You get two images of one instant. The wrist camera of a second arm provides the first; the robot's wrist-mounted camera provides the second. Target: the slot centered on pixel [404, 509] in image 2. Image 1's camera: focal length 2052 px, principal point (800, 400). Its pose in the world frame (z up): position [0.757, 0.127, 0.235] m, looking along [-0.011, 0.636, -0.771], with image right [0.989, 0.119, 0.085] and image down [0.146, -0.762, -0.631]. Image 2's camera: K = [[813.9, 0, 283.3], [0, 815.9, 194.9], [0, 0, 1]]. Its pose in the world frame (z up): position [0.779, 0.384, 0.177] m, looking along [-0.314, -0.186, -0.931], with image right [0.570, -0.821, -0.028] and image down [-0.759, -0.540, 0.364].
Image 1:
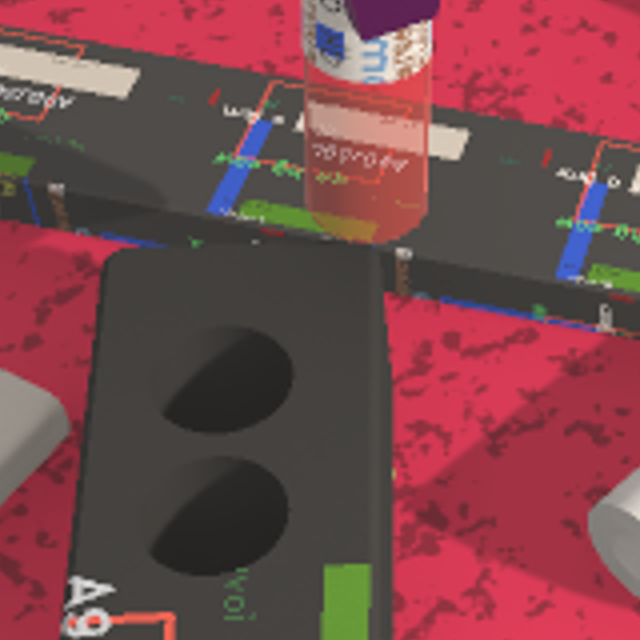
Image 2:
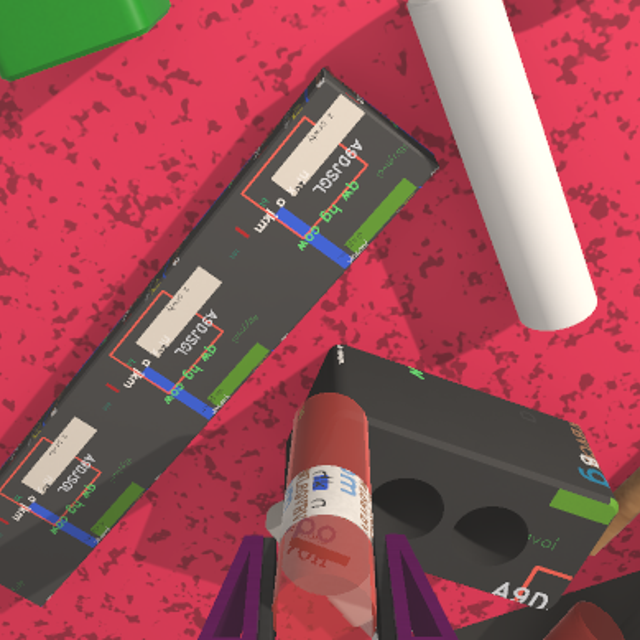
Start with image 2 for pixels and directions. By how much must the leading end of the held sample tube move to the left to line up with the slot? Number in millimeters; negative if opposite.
-14.4
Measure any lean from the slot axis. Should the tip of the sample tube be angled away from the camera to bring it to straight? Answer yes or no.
no
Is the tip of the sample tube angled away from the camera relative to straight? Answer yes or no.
yes
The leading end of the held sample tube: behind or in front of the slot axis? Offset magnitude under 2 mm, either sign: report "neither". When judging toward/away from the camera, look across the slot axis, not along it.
in front
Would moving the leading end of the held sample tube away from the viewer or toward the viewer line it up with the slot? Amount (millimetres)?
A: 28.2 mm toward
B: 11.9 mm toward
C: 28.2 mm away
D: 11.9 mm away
C
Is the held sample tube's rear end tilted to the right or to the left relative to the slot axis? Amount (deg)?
left, 2 degrees
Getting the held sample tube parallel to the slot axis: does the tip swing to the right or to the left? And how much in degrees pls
left, 2 degrees
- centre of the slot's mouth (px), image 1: (221, 378)
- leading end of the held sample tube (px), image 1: (366, 208)
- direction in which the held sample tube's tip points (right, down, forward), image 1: [-0.15, 0.69, 0.71]
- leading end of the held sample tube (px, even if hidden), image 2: (330, 423)
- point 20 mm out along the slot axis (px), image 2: (415, 579)
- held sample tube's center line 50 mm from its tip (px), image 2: (324, 595)
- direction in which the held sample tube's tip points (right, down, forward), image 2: [0.07, -0.27, 0.96]
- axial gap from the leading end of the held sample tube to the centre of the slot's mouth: 3.8 mm
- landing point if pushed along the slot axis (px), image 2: (330, 412)
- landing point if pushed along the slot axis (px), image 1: (369, 227)
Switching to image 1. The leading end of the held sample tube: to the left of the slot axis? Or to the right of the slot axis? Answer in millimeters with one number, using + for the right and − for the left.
21.7
